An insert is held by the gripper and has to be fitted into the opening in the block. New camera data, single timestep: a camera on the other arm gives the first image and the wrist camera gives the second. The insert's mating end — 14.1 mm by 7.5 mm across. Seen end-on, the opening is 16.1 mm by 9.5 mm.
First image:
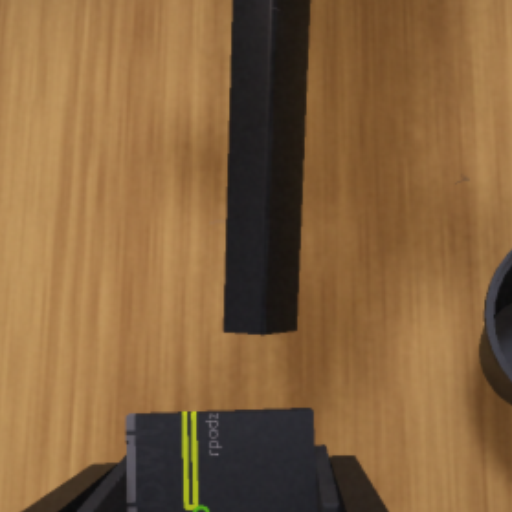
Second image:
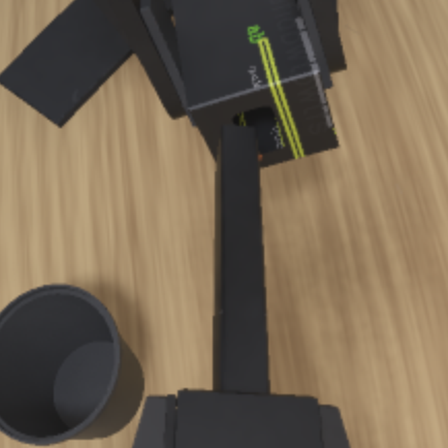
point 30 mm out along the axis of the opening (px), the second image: [282, 236]
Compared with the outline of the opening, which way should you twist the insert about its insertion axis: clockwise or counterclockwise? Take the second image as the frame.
Twist it counterclockwise.
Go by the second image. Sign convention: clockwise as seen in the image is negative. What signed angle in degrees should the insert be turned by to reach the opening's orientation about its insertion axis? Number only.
23.6
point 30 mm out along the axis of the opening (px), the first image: [234, 248]
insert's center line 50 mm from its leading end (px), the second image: [238, 345]
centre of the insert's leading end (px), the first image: [261, 331]
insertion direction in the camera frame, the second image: [-0.12, -0.90, 0.41]
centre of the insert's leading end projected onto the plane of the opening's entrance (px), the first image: [263, 409]
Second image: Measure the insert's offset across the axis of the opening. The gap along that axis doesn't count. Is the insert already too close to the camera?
Yes
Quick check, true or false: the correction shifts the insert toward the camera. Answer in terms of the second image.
False
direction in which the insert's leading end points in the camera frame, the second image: [0.01, -0.82, 0.57]
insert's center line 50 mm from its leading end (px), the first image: [272, 15]
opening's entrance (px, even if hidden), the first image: [239, 412]
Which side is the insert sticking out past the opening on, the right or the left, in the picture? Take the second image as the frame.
left
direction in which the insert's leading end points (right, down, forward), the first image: [-0.04, 0.99, 0.13]
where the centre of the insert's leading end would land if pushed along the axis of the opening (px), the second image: [227, 109]
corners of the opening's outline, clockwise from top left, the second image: [230, 115], [270, 104], [286, 147], [248, 157]
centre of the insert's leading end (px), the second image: [235, 152]
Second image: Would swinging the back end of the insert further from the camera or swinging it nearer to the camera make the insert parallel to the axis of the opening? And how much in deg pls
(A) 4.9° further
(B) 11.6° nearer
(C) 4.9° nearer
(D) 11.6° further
D
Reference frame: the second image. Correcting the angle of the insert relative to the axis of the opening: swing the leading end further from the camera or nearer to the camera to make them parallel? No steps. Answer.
nearer
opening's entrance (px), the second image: [259, 131]
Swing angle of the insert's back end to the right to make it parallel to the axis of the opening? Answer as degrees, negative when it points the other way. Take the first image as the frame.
-3.5
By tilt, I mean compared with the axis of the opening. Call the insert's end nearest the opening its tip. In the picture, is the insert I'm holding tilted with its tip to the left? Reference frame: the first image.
Yes
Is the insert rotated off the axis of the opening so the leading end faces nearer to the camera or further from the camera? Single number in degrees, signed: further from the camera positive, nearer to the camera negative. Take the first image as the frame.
12.4
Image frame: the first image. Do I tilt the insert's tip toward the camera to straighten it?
Yes.
